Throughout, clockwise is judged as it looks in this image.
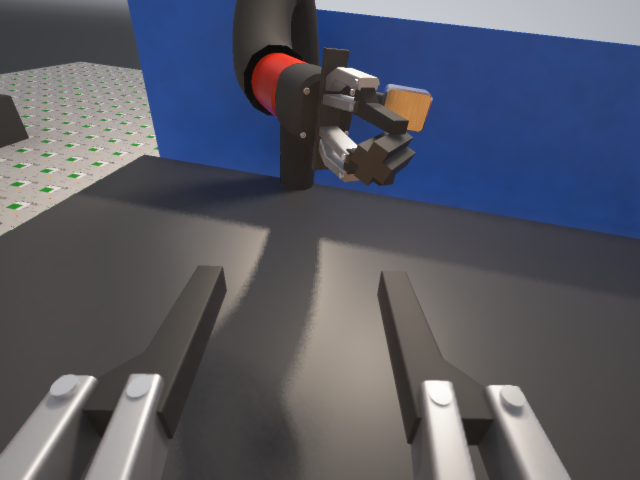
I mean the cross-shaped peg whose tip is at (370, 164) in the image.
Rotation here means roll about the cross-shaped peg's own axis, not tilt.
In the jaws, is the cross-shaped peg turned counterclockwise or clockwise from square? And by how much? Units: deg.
Clockwise, 20 degrees
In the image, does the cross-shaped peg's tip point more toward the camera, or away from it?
Toward
